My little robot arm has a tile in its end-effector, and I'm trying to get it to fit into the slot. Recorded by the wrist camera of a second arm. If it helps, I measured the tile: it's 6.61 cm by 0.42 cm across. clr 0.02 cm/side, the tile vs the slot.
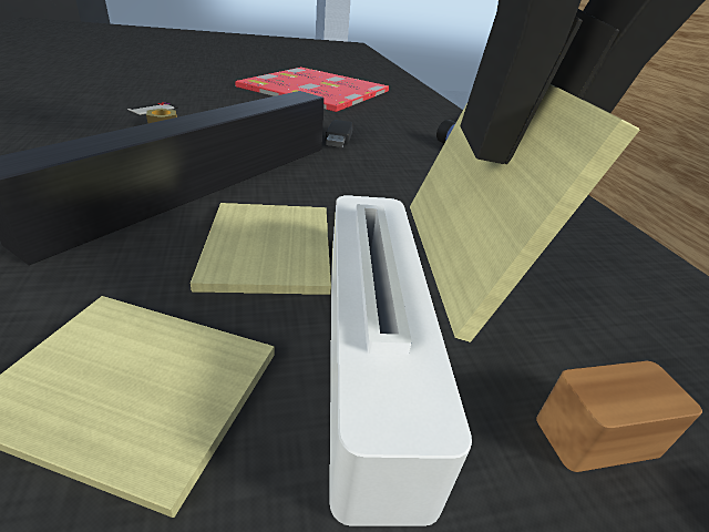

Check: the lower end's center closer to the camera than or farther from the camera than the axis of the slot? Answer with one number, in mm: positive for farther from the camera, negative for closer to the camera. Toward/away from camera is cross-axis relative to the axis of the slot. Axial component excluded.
-2.7
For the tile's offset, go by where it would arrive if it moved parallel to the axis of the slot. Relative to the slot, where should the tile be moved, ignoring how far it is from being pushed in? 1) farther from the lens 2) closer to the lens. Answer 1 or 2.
1
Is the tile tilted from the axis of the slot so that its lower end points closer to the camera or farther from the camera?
Closer
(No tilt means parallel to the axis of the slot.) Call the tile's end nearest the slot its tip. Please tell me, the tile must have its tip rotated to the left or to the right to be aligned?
To the right.
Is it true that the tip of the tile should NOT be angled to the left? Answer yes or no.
yes
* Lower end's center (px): [433, 260]
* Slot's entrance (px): [378, 258]
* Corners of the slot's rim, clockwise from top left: [364, 208], [376, 208], [398, 334], [380, 333]
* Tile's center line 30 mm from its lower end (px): [489, 171]
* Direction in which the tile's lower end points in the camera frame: [-0.40, 0.76, 0.51]
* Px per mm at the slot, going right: 3.2
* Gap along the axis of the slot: 4.8 mm
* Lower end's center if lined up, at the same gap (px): [380, 245]
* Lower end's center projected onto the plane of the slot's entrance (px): [430, 273]
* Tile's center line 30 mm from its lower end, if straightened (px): [457, 164]
